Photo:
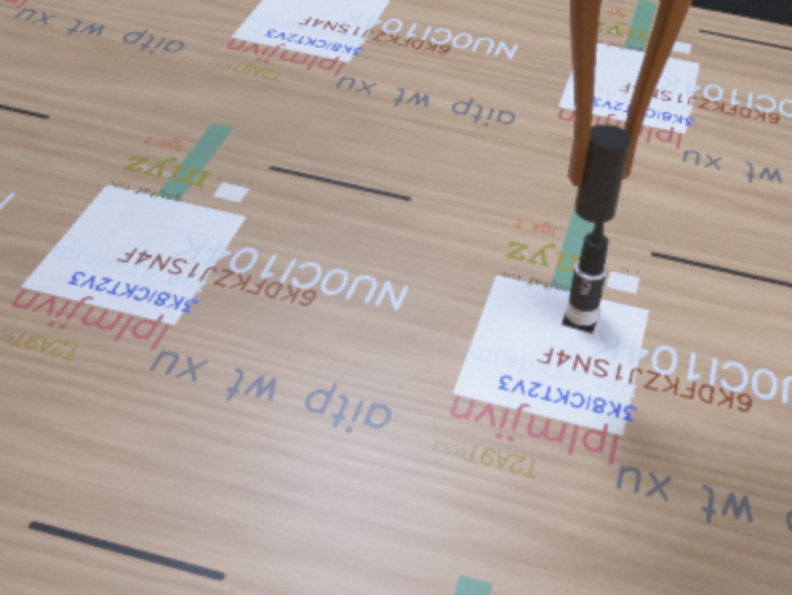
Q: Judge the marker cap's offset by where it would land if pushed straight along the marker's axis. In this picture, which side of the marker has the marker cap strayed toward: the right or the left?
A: It has strayed toward the left.
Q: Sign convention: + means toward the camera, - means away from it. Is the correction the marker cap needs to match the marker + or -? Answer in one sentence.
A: The correction is -.
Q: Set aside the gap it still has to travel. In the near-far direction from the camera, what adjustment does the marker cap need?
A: Move it farther from the camera.
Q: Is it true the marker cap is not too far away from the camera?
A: Yes
